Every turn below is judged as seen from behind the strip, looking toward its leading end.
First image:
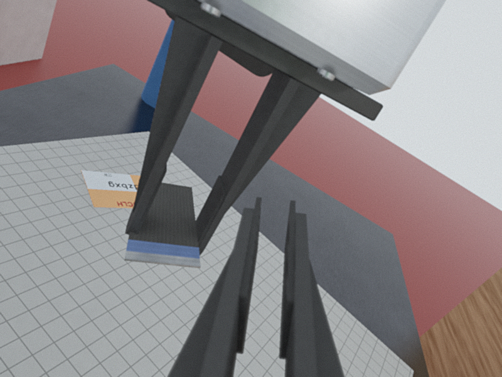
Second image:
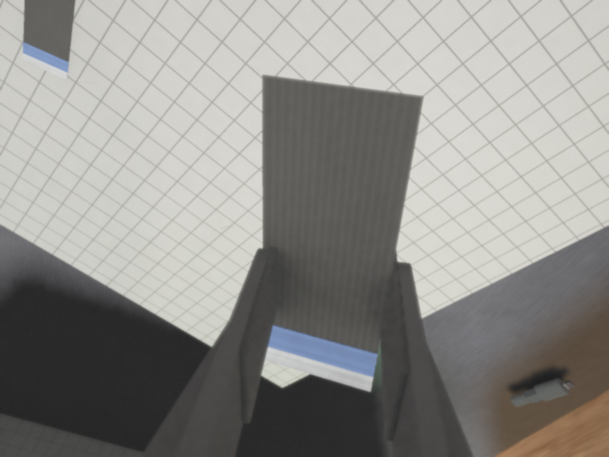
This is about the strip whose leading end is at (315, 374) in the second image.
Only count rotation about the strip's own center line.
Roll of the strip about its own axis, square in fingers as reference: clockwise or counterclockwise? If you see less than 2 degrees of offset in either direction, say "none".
clockwise

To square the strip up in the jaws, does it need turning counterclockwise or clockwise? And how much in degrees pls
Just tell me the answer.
counterclockwise, 13 degrees
